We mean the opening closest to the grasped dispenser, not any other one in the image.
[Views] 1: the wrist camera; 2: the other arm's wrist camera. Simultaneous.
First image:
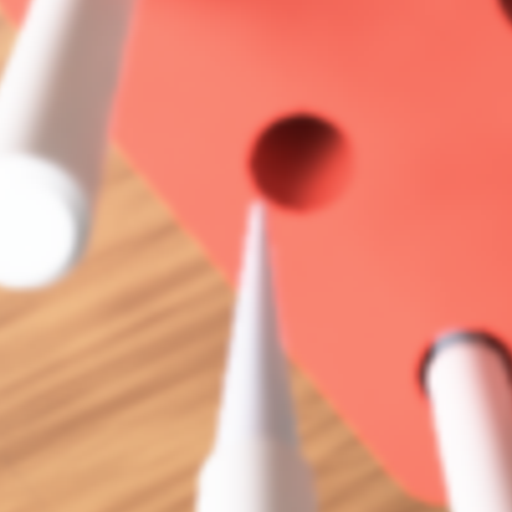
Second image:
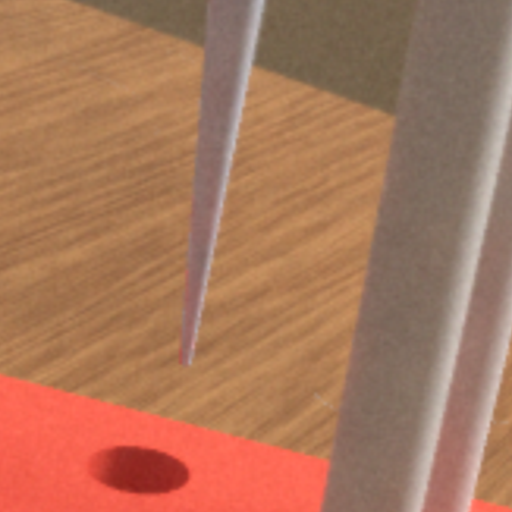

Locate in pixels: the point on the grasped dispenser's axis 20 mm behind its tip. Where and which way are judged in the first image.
[259, 315]
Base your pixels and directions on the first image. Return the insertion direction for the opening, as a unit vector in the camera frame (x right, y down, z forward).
[0.00, -0.48, 0.87]
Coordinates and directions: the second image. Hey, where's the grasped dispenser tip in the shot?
[184, 363]
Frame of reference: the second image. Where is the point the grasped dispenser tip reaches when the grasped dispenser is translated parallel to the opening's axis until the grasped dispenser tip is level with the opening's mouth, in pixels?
[170, 463]
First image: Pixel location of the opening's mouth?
[301, 163]
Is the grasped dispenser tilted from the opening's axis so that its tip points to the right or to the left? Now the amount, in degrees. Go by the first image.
0°
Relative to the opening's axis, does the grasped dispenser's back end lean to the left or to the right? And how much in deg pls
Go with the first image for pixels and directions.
0°
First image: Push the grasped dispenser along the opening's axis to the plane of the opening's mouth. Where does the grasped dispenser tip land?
[260, 164]
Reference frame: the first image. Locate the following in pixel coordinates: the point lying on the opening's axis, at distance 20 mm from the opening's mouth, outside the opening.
[306, 255]
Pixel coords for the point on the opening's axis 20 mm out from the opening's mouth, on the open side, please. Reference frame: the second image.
[165, 262]
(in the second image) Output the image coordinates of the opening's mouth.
[137, 469]
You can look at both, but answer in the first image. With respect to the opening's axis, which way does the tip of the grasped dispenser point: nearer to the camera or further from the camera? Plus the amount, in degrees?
1° nearer
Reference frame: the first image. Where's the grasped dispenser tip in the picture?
[260, 208]
